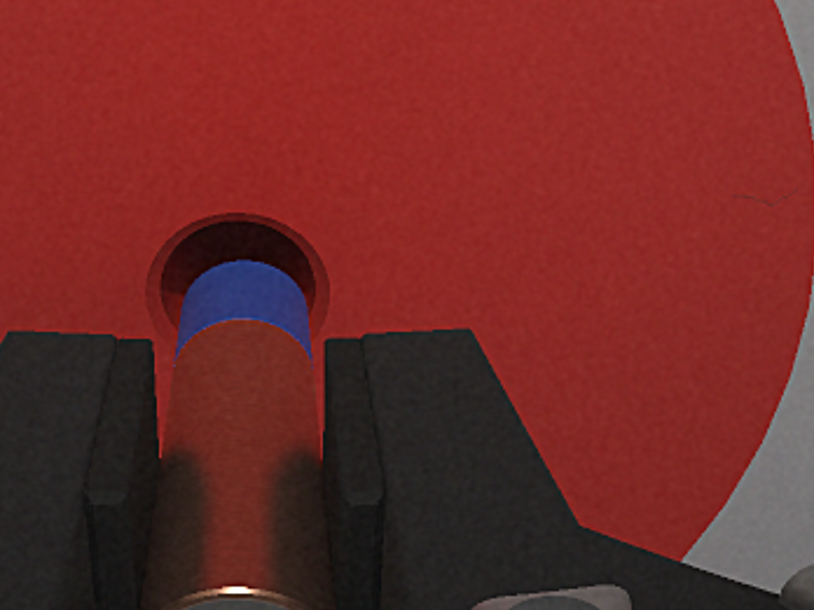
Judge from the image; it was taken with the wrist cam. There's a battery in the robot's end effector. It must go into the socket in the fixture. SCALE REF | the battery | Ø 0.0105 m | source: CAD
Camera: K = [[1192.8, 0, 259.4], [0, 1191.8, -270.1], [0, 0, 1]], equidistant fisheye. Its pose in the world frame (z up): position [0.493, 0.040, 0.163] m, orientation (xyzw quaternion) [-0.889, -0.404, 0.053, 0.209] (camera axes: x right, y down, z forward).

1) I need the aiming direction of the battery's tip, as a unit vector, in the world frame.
[-0.24, 0.30, -0.92]

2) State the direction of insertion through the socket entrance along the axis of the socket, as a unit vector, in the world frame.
[-0.24, 0.30, -0.92]

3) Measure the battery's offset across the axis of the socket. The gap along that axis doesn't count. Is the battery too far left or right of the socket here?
right

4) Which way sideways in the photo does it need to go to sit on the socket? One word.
left

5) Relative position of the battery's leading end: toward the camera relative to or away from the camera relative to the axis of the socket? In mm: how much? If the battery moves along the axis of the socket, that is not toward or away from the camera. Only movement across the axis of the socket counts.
1 mm away

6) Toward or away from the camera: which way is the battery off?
Away from the camera

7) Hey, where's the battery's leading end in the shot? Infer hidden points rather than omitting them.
[244, 314]

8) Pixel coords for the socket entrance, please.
[237, 296]

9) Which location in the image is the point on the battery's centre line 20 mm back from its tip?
[242, 436]

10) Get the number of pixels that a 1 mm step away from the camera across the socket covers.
10.4

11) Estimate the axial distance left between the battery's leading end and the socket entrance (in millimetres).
2

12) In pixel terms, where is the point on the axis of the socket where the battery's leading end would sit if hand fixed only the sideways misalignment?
[237, 304]

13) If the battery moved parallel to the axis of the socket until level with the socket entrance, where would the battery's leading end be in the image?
[244, 306]

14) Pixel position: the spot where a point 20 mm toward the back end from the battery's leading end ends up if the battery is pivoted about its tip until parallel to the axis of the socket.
[241, 435]
